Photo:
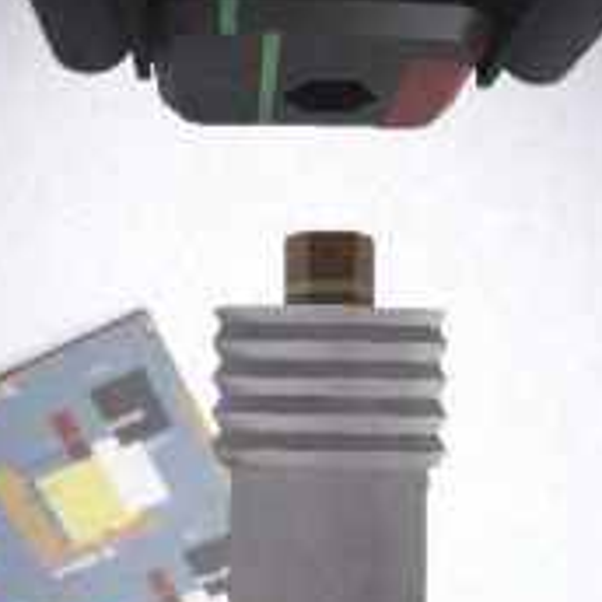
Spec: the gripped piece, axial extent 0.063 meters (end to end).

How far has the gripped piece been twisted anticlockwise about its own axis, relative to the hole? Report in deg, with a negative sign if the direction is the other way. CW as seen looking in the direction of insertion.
3
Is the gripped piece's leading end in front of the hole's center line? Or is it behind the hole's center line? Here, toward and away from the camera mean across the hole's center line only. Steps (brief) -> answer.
Tip at (329, 235), hole at (330, 96)
Gap along the axis ≈ 10.9 mm
Pushed straight in, it lands at (326, 105)
Its miss has a component of 8.6 px away from the viewer
Scale that way ≈ 4.75 px/mm
Offset = 8.6 / 4.75 = 1.8 mm
Answer: Behind
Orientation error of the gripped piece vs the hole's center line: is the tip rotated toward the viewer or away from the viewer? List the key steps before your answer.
If it were straight, the gripped piece would be seen about 75° from end-on
It's seen about 81° from end-on
Its rear end leans 81 - 75 = 6° away from the viewer, so its tip points toward the viewer
Answer: Toward
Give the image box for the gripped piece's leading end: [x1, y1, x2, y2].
[286, 228, 372, 241]
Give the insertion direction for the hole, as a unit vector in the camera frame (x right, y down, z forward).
[0.01, -1.00, 0.04]
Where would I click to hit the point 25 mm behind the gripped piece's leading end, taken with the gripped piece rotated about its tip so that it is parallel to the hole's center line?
(330, 560)
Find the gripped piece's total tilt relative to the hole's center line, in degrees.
6 deg
